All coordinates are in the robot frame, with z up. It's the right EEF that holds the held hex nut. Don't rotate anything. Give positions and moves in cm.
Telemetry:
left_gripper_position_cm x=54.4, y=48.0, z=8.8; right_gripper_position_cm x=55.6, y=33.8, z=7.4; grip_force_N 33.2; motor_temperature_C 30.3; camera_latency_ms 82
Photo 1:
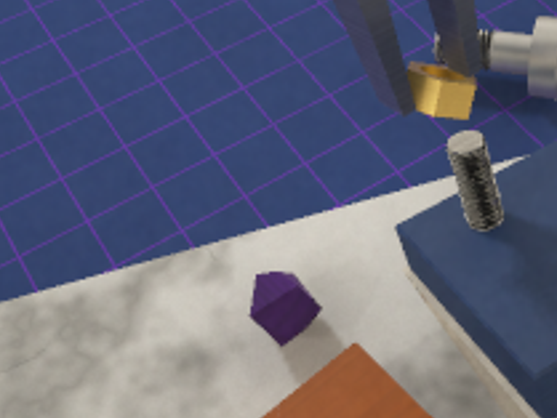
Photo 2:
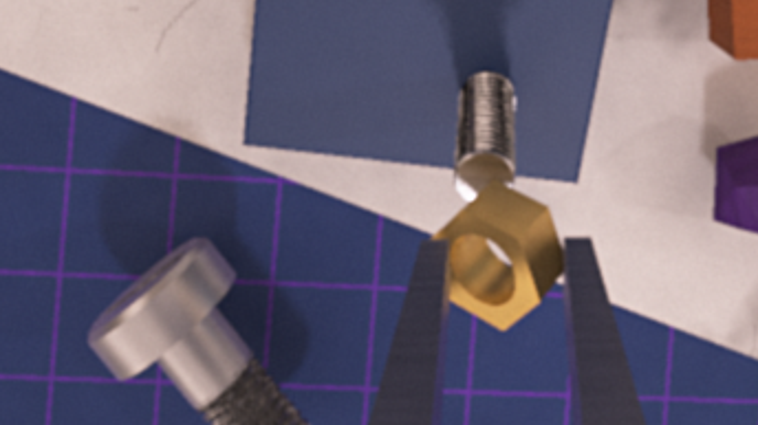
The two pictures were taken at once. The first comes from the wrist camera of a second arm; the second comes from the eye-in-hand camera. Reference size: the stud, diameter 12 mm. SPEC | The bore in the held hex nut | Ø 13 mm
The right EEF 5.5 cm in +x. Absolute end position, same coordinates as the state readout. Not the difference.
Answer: x=61.1, y=33.8, z=7.4
